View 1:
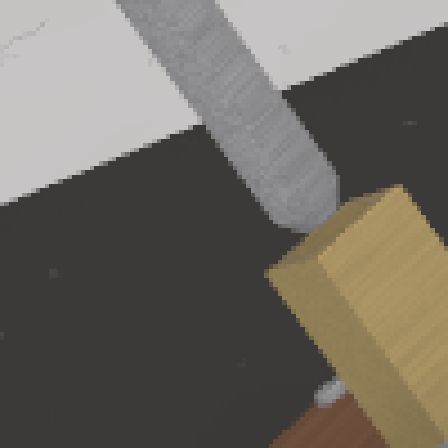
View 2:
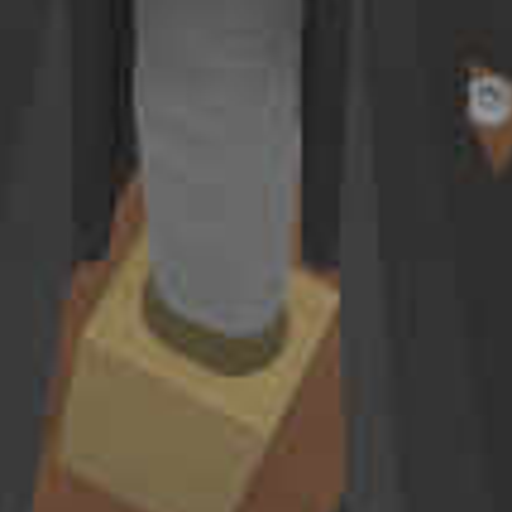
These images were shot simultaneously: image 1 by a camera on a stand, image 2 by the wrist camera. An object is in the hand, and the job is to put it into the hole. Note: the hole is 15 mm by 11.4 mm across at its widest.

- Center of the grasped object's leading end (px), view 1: (319,217)
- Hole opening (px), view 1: (332,228)
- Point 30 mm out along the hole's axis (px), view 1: (223,75)
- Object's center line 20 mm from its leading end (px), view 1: (250,120)
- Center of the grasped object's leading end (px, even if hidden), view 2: (219,293)
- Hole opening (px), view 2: (215,311)
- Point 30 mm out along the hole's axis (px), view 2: (267,166)
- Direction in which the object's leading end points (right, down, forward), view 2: [-0.02, 0.39, 0.92]
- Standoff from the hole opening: 0.25 cm
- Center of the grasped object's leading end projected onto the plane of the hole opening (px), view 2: (215,303)
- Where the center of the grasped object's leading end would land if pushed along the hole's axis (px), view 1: (328,230)

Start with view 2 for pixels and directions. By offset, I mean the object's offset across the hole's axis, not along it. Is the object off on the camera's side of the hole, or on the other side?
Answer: the other side

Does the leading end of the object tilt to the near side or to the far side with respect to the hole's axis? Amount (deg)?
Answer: Far side, 8°

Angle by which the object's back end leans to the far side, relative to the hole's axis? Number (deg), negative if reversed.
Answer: -8

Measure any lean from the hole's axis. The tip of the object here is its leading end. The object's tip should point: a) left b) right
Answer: a

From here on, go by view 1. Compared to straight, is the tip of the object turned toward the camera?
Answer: No

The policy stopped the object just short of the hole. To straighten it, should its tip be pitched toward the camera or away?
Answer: Its tip should be pitched toward the camera.
